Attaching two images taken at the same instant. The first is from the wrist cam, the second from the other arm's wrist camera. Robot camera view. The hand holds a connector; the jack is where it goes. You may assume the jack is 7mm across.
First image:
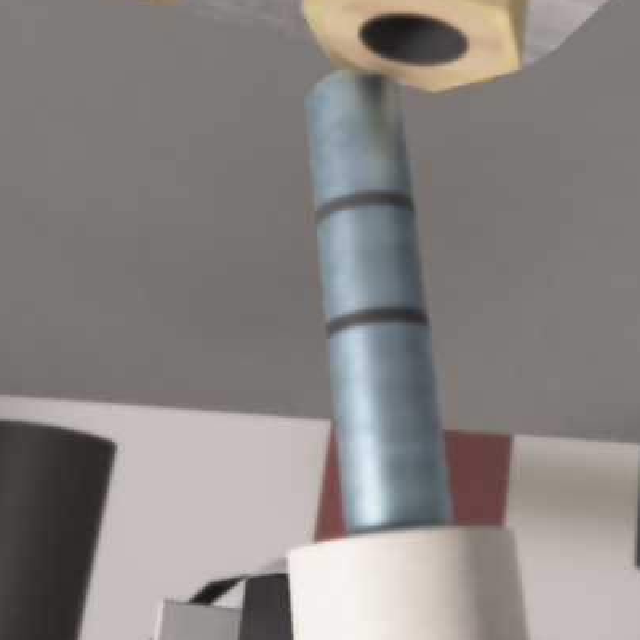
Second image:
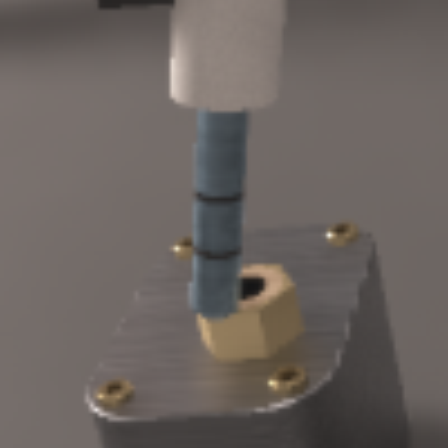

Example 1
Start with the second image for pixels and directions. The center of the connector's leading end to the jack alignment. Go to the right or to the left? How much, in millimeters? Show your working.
Tip at (215, 312), jack at (242, 288)
Gap along the axis ≈ 0.7 mm
Pushed straight in, it lands at (216, 316)
Its miss has a component of 32.0 px to the left
Scale that way ≈ 7.58 px/mm
Offset = 32.0 / 7.58 = 4.2 mm
Final answer: Right, 4.2 mm

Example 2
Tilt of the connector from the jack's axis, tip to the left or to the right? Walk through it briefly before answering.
Tip at (215, 312)
30 mm back along its center line: (224, 93)
If it were straight, that would be at (164, 101)
The difference has a component of 59.9 px to the right
At about 8.24 px/mm, that's 59.9 / 8.24 = 7.3 mm
Its rear end leans asin(7.3 / 30) = 14° that way, so its tip points to the left
Final answer: Left

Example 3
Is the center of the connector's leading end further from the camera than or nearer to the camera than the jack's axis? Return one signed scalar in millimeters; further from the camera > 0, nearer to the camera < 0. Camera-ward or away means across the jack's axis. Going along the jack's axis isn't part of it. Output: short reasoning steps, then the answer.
The second image: tip at (215, 312), jack at (242, 288)
The first image: tip at (351, 84), jack at (413, 40)
Let g be the gap along the axis, d the offset away from the second image's camera, and s the offset to the right in the second image
s ≈ -4.2 mm
In the second image it looks -2.1 mm out along the axis: 0.89 g + 0.46 d + 0.01 s = -2.1
In the first image it looks 3.5 mm out along the axis: 0.89 g - 0.46 d - 0.04 s = 3.5
Solving: g = 0.7 mm, d = -5.9 mm
Final answer: -5.9

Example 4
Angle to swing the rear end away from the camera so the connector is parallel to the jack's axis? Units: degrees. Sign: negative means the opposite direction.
-1
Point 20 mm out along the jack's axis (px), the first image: (367, 352)
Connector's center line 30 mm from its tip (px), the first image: (401, 543)
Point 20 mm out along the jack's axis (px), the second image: (211, 153)
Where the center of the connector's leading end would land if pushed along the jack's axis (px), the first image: (353, 75)

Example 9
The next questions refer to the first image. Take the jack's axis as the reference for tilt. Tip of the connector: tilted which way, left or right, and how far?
14° to the left
